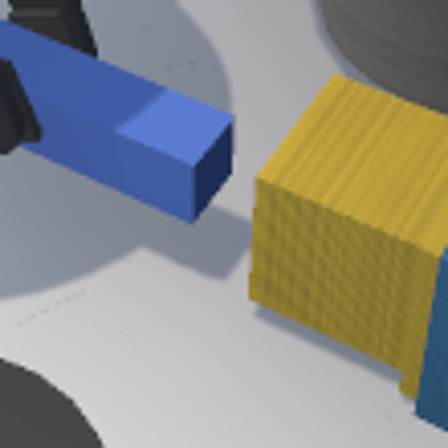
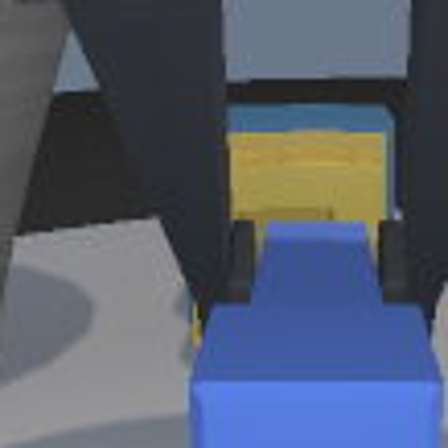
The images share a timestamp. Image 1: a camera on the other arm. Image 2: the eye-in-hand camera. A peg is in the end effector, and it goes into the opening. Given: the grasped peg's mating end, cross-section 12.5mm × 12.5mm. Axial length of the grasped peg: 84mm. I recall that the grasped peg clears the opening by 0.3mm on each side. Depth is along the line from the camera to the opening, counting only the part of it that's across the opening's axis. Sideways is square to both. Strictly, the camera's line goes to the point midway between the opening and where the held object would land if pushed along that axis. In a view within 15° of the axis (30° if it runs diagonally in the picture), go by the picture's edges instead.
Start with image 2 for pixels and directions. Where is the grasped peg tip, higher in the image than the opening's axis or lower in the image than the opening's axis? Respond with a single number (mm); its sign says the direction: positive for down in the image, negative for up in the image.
-1
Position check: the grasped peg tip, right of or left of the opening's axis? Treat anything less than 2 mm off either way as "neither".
right
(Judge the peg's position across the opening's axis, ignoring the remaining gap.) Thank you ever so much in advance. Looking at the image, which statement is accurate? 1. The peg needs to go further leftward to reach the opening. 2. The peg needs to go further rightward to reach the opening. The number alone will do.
1
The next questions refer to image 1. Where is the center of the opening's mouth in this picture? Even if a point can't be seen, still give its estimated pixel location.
(291, 184)
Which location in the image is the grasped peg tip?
(213, 170)
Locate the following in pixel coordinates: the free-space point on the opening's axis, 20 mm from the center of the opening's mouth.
(180, 137)
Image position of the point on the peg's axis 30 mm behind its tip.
(53, 100)
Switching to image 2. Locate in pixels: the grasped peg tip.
(316, 268)
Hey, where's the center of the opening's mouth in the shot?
(285, 257)
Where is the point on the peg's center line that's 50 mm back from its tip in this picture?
(316, 372)
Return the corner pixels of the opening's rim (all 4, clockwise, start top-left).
(236, 212), (333, 212), (332, 303), (238, 303)
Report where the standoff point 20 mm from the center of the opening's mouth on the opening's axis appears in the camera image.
(282, 288)
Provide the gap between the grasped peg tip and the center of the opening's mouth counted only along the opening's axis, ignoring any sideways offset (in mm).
11 mm
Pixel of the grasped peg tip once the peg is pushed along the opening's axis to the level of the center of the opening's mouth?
(316, 252)
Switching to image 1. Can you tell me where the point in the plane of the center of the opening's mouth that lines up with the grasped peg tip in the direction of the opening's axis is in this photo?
(279, 198)
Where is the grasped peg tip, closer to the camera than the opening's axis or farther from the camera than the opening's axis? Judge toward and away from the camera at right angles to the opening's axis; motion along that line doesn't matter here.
closer
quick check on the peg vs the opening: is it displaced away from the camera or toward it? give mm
toward the camera, 3 mm
